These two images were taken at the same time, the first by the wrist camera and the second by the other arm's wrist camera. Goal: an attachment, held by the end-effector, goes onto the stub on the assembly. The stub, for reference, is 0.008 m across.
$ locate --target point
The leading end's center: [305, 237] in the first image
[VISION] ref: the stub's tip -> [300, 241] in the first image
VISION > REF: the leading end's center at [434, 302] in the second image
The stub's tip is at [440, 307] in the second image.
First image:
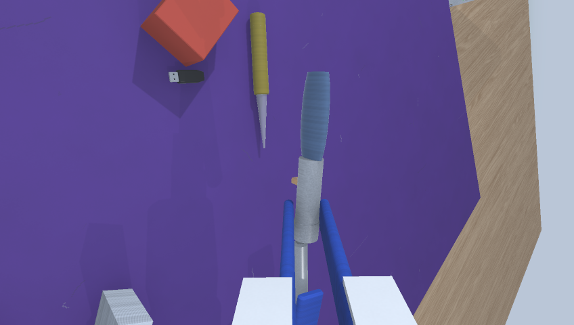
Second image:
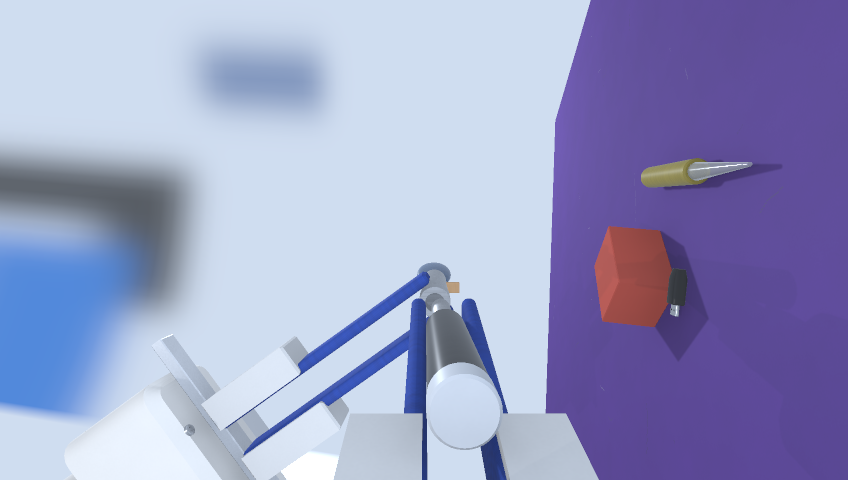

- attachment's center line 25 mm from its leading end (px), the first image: [308, 194]
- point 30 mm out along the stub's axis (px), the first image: [299, 191]
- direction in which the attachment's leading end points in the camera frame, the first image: [-0.06, 0.97, 0.23]
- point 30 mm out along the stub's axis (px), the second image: [438, 297]
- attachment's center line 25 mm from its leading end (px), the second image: [434, 289]
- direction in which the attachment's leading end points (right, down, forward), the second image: [-0.01, 0.12, -0.99]
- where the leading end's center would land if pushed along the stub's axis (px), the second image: [435, 303]
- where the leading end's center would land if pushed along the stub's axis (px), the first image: [305, 242]

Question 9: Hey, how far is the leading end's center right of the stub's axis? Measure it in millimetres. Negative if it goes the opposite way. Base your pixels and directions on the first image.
2.8

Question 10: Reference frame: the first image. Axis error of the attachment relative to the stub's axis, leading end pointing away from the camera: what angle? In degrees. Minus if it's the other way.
-5

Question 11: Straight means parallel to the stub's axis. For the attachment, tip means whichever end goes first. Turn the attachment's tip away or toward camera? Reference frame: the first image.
away

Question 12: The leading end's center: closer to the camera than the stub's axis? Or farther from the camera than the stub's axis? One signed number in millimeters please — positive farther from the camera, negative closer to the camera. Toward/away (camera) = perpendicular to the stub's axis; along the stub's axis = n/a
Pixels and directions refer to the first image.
-0.9

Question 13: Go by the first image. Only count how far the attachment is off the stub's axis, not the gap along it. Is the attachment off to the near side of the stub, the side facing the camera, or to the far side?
near

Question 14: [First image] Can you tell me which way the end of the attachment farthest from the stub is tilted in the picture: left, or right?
Right

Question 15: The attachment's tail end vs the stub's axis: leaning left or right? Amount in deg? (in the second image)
1 deg right

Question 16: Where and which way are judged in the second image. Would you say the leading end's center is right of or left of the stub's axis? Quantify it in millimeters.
2.4 mm left

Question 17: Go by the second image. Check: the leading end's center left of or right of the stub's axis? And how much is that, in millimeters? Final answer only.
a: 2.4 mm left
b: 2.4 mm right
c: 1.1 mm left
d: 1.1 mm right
a
